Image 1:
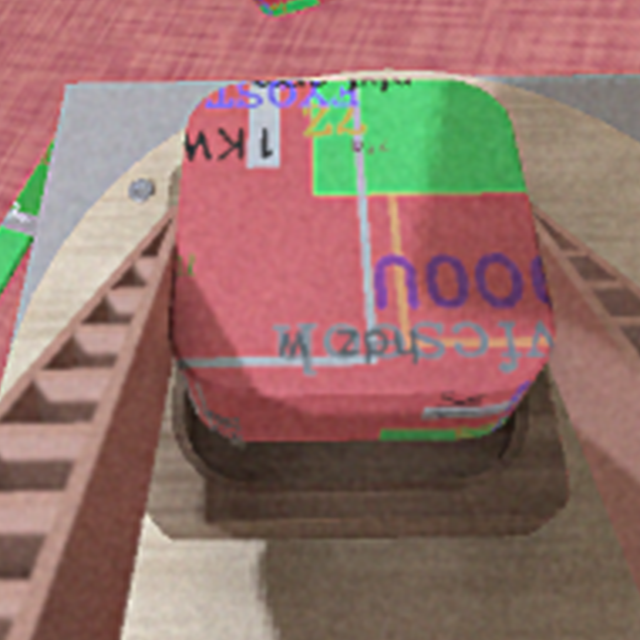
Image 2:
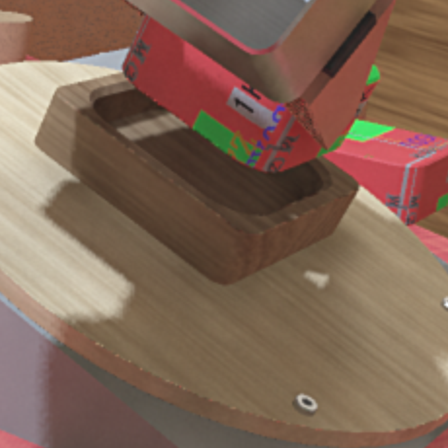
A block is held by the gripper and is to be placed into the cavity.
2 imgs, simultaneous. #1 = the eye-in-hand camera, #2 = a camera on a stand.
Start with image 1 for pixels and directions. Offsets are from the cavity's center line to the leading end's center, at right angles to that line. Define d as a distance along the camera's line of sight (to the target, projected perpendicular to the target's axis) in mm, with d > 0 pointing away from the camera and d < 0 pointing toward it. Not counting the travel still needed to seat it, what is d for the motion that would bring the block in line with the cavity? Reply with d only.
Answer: -1.2

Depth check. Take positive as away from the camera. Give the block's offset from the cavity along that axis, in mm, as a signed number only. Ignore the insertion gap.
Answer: +1.2

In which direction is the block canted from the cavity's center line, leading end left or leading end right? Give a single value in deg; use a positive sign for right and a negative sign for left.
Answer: 0

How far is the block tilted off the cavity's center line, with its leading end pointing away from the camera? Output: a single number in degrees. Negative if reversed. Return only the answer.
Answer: 0

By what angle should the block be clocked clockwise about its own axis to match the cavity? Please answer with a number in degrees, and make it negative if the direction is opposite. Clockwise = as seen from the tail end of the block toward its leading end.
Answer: 0
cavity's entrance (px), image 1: (345, 311)
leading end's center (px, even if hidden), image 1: (348, 281)
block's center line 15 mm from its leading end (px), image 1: (352, 243)
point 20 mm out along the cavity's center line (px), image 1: (349, 266)
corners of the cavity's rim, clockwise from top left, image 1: (198, 182), (478, 177), (531, 476), (175, 482)
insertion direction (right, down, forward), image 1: [0.01, 0.59, 0.80]
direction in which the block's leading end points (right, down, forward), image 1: [0.01, 0.60, 0.80]
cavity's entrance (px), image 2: (213, 138)
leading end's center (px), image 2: (232, 107)
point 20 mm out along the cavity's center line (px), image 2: (242, 81)
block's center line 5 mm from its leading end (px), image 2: (239, 93)
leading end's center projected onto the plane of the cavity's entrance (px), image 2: (216, 138)
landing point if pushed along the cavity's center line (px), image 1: (346, 305)
